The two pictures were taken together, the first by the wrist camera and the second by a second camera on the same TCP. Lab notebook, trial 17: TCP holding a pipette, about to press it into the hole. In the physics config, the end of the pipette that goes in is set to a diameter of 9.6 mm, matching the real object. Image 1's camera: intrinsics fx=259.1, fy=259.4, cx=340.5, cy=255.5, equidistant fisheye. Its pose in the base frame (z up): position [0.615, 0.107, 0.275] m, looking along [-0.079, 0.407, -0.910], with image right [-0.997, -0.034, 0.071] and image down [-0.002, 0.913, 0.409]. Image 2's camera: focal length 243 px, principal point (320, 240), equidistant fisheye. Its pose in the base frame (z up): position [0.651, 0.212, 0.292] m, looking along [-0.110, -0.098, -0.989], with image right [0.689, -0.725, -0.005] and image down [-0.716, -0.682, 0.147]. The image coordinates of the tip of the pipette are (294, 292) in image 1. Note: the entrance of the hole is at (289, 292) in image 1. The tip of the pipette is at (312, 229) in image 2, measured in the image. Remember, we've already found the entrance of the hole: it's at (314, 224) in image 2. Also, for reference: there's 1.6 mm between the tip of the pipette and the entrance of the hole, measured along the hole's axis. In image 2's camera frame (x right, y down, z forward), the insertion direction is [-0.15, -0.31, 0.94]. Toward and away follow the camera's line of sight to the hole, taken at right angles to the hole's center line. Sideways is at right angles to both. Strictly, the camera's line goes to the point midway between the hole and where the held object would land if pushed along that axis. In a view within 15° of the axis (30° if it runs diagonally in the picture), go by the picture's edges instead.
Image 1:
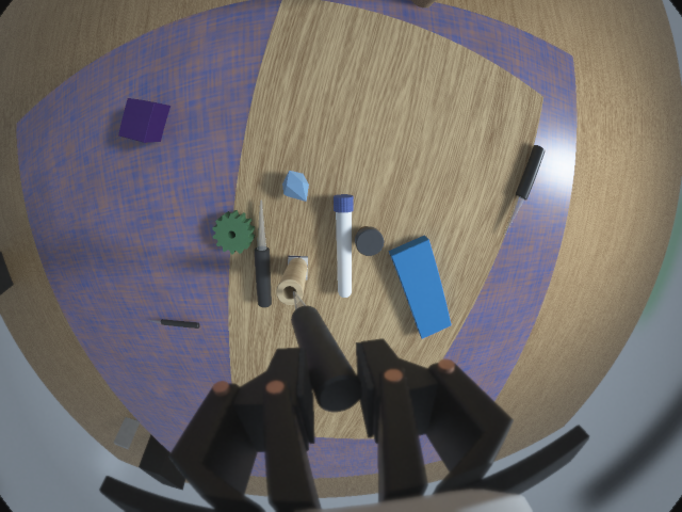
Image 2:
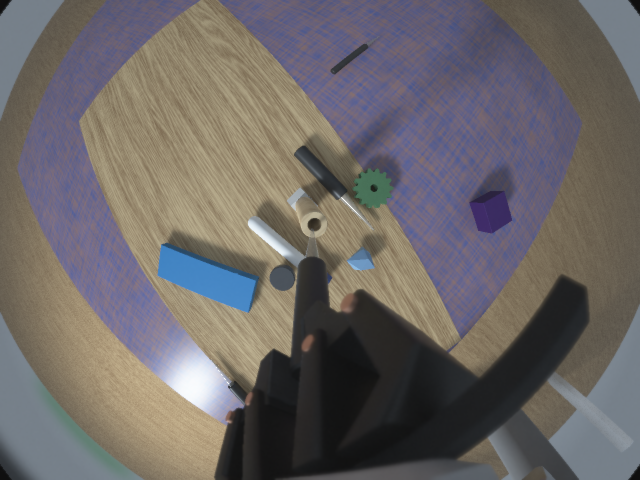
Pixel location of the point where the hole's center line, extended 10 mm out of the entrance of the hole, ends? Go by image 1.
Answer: (288, 297)

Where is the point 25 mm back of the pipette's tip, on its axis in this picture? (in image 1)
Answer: (299, 304)

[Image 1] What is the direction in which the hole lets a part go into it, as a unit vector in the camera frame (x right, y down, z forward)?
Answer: [-0.09, -0.19, 0.98]

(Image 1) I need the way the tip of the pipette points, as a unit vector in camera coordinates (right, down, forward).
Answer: [-0.29, -0.16, 0.94]

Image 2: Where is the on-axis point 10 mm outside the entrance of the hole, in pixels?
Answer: (316, 228)

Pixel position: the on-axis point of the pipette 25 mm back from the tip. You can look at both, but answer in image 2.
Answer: (312, 246)

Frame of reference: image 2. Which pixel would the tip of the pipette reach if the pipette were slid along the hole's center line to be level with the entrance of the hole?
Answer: (312, 229)

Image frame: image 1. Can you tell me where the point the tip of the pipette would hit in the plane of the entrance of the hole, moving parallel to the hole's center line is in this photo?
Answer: (294, 291)

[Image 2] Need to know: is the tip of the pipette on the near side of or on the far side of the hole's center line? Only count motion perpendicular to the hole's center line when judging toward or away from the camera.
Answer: far side

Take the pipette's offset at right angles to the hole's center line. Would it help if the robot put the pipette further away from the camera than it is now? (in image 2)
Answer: No

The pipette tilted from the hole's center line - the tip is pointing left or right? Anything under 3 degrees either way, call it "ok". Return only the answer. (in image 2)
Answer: right

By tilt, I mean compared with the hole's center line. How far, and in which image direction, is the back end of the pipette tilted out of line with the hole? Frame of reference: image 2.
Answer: 10° to the left

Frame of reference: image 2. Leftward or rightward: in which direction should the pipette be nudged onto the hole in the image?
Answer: Rightward

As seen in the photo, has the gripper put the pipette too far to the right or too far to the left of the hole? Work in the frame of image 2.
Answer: It has put it too far to the left.

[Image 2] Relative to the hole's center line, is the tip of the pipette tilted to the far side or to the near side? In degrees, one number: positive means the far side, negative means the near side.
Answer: -6

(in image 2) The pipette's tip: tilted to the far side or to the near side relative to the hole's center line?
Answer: near side

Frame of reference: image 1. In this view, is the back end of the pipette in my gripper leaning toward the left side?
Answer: No

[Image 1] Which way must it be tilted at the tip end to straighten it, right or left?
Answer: right

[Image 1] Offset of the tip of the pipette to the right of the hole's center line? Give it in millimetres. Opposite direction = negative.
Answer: 3.0

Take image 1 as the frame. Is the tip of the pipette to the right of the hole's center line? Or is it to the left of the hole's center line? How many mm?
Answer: 3.0 mm right
